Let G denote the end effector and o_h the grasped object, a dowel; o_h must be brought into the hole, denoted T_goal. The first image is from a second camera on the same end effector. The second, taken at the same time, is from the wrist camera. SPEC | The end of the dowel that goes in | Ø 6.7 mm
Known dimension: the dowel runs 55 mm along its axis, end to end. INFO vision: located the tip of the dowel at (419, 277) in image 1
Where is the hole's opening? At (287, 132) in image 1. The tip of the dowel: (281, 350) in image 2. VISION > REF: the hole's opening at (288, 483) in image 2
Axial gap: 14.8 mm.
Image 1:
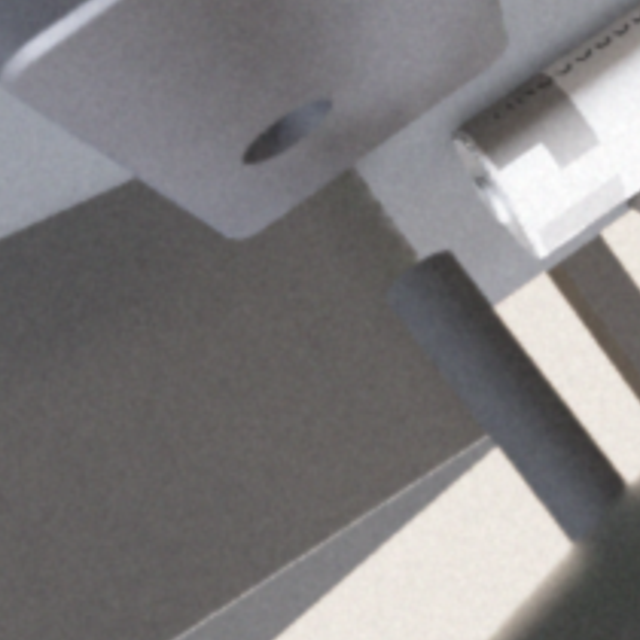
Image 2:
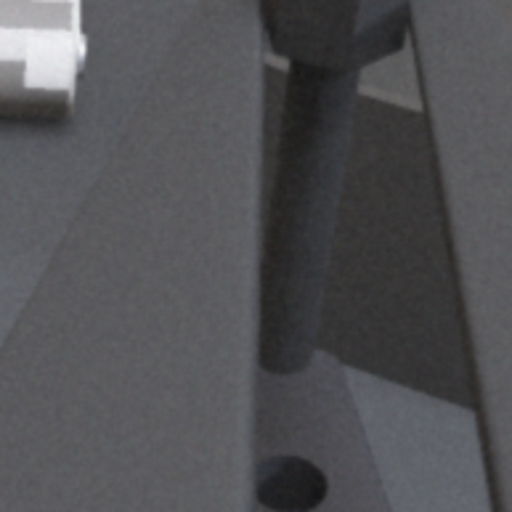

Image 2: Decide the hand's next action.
Tilt the dowel's tail end 8.5° to the far side, pivoting on its tip. Shift the dowel 2.6 mm right and 2.9 mm to the near side. Then slide it straight in.
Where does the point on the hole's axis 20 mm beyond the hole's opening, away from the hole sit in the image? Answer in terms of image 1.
(436, 335)
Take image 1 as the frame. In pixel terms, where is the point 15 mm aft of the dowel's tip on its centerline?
(528, 419)
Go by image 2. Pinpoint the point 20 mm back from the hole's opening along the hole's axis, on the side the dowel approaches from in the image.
(309, 331)
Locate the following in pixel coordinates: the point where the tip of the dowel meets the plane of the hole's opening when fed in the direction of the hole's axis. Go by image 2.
(267, 461)
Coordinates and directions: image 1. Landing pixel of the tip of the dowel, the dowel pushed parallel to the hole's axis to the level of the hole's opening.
(311, 129)
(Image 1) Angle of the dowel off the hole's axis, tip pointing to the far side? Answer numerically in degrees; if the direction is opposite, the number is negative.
+8.5
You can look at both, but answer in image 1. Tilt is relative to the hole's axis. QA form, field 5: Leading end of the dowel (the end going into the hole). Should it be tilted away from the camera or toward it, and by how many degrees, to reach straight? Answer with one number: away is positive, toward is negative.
-8.5°
